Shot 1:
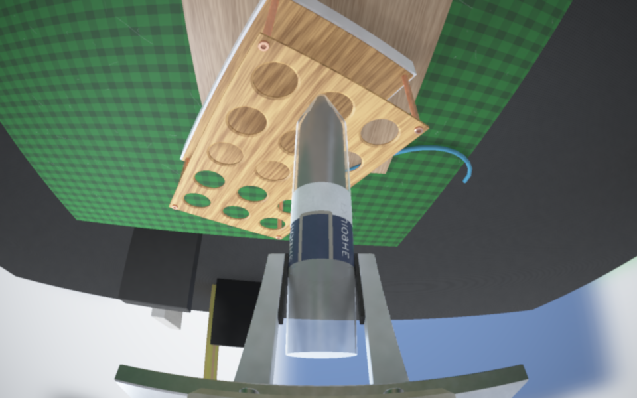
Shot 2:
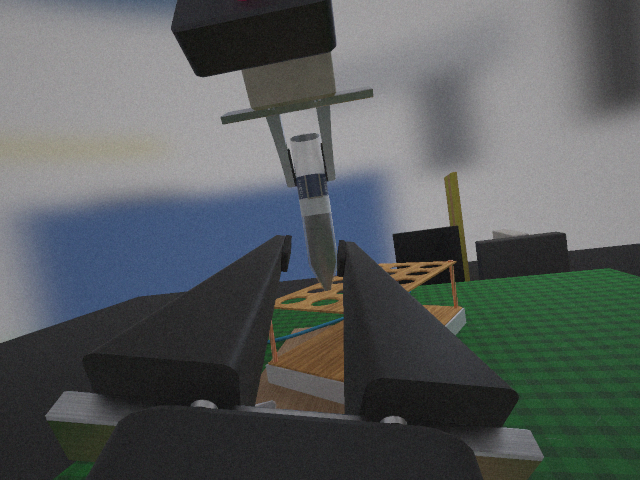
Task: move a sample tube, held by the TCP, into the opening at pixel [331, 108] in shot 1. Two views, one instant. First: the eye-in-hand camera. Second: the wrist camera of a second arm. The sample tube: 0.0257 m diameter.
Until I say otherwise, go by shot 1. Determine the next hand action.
Move the sample tube 6 mm right and 22 mm farther from the camera. Then push it straight in.
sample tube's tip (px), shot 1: (321, 98)
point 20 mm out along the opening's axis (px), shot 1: (332, 131)
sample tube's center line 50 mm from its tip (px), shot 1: (321, 169)
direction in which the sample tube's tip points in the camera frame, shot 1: [0.00, -0.85, 0.53]
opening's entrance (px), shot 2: (324, 301)
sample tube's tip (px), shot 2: (327, 290)
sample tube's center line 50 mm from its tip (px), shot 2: (319, 233)
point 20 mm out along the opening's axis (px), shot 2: (321, 280)
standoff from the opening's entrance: 15 mm
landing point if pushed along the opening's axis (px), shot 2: (330, 306)
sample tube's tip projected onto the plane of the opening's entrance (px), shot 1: (321, 82)
